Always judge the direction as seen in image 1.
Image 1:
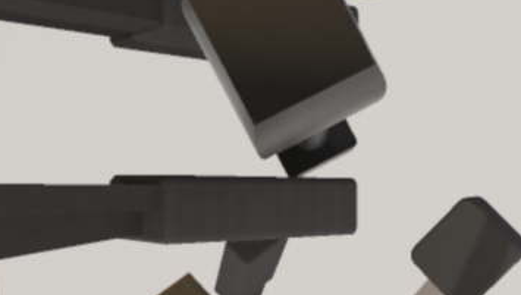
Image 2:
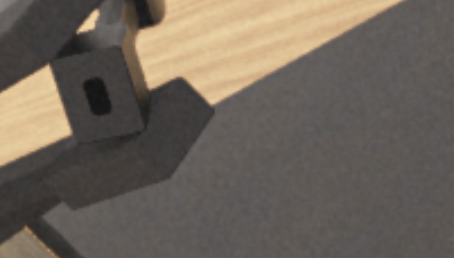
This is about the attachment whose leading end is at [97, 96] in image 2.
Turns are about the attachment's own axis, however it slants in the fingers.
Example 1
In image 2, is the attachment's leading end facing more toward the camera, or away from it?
toward
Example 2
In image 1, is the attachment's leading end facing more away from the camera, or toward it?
away
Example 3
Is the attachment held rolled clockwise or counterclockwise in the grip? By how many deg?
28° counterclockwise
